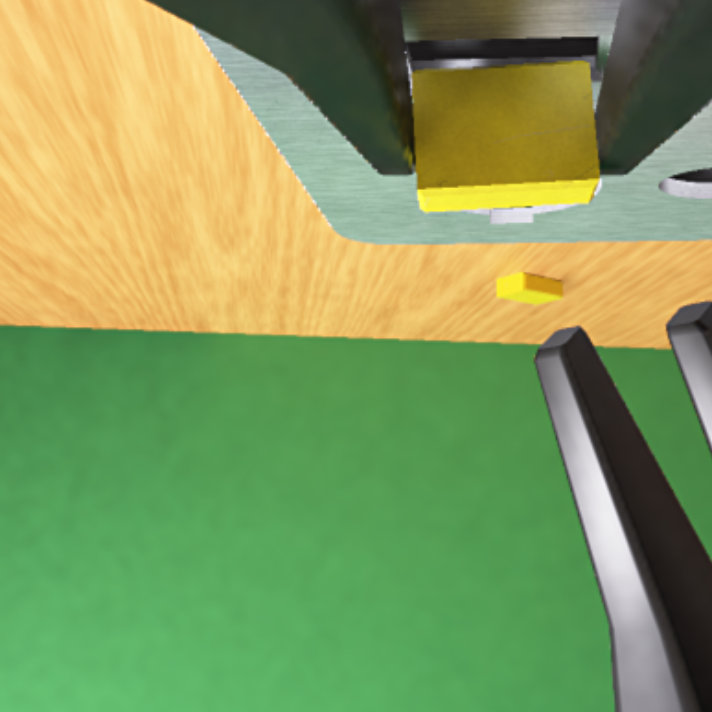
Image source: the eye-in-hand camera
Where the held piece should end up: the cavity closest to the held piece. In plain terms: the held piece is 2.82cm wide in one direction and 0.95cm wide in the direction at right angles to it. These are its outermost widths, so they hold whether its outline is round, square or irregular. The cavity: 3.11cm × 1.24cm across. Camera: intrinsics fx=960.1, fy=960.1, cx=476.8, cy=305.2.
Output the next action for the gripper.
Swing the held piece's rear end 3° left, pivoting on its leading end. Turn it 3° counterclockwise, as seen from its rear end. Move the held piece 1.1 mm towards the camera. Then guide it straight in.
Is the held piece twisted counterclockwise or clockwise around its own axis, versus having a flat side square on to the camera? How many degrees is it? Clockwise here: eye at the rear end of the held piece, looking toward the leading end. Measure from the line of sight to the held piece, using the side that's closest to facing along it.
clockwise, 3°
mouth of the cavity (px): [502, 62]
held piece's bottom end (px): [499, 76]
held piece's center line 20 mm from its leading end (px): [507, 192]
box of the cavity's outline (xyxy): [401, 41, 601, 81]
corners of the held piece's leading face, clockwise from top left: [417, 69], [582, 60], [577, 81], [419, 90]
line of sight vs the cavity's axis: 64°
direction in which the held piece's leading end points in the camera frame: [-0.06, -0.98, 0.21]
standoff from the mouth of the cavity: 1.8 mm
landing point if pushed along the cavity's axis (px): [499, 65]
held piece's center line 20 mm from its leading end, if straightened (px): [500, 192]
